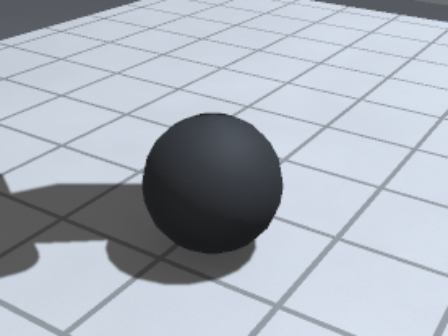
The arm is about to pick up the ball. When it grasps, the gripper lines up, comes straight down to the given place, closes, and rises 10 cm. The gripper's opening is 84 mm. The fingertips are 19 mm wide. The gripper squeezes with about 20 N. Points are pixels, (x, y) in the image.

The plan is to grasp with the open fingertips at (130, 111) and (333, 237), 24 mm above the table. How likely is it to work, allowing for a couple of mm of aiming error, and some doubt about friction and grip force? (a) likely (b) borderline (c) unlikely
b
